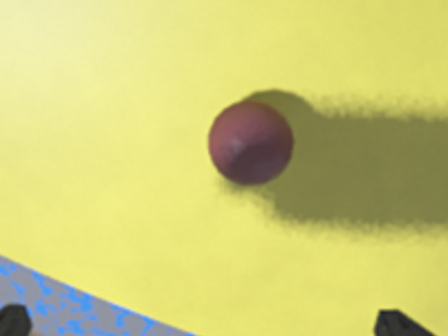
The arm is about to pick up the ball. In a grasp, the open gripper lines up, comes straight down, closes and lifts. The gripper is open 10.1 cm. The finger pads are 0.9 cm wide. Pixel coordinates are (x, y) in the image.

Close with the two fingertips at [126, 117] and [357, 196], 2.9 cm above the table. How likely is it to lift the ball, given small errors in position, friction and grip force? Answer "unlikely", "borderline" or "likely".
borderline
